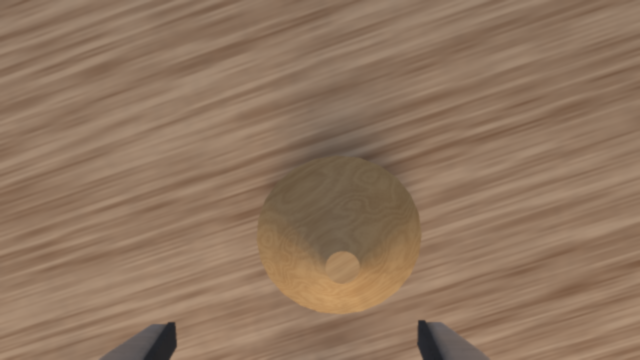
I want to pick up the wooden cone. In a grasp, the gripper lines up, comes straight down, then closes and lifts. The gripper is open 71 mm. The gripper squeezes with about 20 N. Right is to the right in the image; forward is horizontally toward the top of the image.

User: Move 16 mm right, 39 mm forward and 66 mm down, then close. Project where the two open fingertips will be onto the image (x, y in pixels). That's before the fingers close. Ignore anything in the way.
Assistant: (257, 167) and (427, 166)

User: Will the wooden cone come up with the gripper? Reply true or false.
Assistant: false

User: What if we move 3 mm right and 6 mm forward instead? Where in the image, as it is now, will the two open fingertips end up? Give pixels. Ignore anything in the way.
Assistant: (184, 314) and (427, 312)

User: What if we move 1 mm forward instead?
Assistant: (176, 331) and (417, 329)

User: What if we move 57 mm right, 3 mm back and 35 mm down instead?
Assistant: (361, 293) and (554, 291)

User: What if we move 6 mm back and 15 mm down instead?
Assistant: (192, 327) and (407, 326)

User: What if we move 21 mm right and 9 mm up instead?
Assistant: (241, 350) and (498, 348)

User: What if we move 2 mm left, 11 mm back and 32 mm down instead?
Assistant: (200, 317) and (394, 315)
